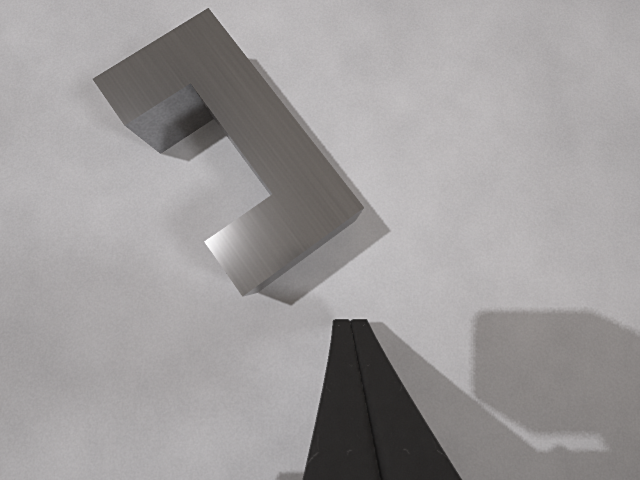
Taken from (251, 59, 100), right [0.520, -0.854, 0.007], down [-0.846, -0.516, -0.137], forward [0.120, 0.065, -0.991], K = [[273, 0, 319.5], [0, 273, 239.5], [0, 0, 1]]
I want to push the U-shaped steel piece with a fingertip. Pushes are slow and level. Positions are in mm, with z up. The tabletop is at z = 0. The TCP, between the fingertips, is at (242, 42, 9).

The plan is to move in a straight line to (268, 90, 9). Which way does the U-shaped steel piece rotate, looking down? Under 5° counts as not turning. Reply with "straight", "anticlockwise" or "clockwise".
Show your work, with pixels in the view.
The push goes from (349, 328) to (266, 187).
In the view, it goes mostly up.
The center of mass is at (243, 148).
The push's line passes through the center of mass.
Pushing up, through the center of mass, slides it with almost no turn.
Answer: straight

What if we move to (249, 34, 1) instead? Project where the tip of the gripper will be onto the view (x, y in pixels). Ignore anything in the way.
(375, 316)

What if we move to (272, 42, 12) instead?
(396, 250)

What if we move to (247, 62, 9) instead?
(302, 281)
